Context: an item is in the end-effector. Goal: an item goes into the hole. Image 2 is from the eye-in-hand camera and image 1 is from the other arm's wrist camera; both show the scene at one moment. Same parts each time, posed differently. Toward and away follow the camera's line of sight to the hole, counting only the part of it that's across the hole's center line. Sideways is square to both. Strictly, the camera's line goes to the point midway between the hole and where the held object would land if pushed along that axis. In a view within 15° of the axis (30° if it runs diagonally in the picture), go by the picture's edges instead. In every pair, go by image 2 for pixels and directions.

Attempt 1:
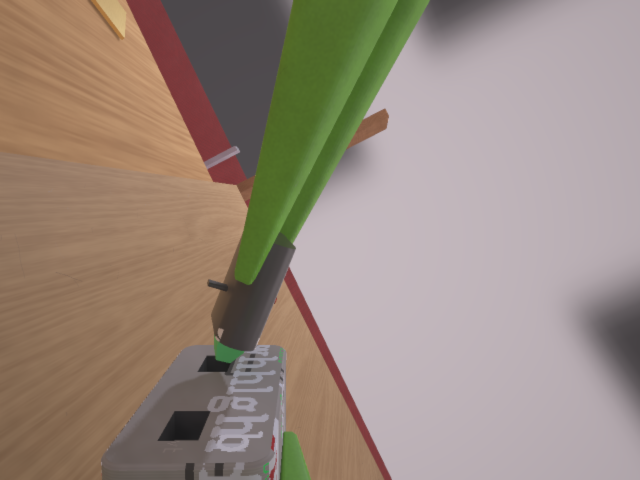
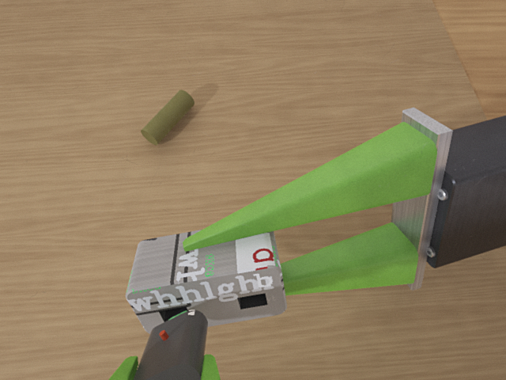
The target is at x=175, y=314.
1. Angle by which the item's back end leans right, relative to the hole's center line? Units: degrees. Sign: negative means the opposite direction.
-6
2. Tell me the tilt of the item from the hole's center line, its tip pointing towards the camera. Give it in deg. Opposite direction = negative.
-21
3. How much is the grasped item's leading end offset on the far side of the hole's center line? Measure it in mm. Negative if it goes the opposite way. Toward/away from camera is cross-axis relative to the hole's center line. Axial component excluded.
-3.4
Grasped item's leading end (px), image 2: x=182, y=317
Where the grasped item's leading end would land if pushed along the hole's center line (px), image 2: x=182, y=309

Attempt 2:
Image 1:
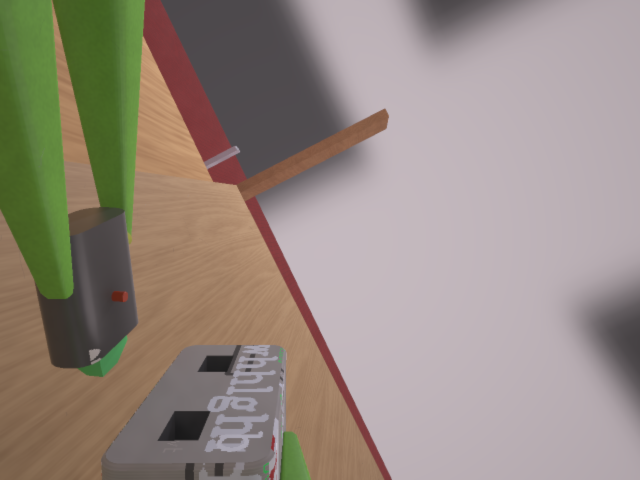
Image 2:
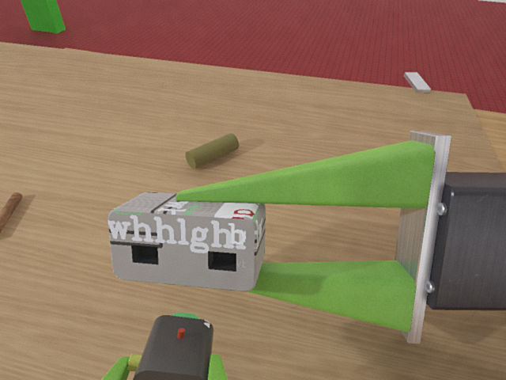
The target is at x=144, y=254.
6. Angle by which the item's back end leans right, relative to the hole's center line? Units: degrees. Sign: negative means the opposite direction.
10
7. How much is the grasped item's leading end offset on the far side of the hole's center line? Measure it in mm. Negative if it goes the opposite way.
6.3
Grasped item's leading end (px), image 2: x=186, y=317
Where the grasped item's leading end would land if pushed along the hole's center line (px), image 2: x=191, y=308
